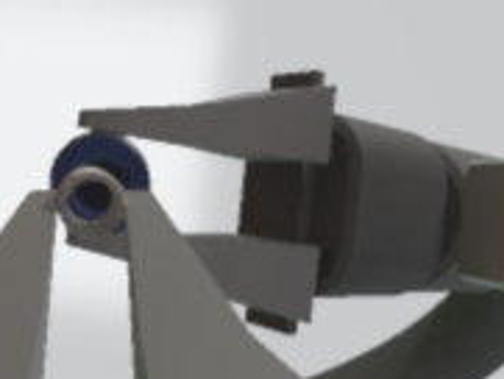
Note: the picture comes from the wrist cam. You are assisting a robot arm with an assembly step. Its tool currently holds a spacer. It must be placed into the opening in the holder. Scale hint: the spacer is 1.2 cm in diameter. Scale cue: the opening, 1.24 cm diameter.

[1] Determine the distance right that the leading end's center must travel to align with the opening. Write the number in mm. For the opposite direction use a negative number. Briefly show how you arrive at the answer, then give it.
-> Leading end at [88, 198], opening at [100, 186]
Gap along the axis ≈ 25.5 mm
Pushed straight in, it lands at [89, 189]
Its miss has a component of 11.3 px left
Scale that way ≈ 4.24 px/mm
Offset = 11.3 / 4.24 = 2.7 mm
=> +2.7

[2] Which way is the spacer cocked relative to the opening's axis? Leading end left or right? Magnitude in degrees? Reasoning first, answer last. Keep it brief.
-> Leading end at [88, 198]
10 mm back along its center line: [91, 203]
If it were straight, that would be at [88, 202]
The difference has a component of 2.5 px right
At about 5.58 px/mm, that's 2.5 / 5.58 = 0.4 mm
Its back end leans asin(0.4 / 10) = 2° that way, so its leading end points left
=> 2 degrees left

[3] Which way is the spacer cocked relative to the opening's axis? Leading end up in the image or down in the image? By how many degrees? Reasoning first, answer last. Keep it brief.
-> Leading end at [88, 198]
10 mm back along its center line: [91, 203]
If it were straight, that would be at [88, 202]
The difference has a component of 0.4 px down in the image
At about 5.56 px/mm, that's 0.4 / 5.56 = 0.1 mm
Its back end leans asin(0.1 / 10) = 1° that way, so its leading end points up in the image
=> 1 degree up

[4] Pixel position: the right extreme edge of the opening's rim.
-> [126, 186]

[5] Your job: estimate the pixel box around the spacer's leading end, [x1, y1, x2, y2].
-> [58, 167, 119, 228]

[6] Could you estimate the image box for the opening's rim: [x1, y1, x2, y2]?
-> [74, 160, 126, 212]

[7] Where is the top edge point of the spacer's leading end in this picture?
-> [88, 167]
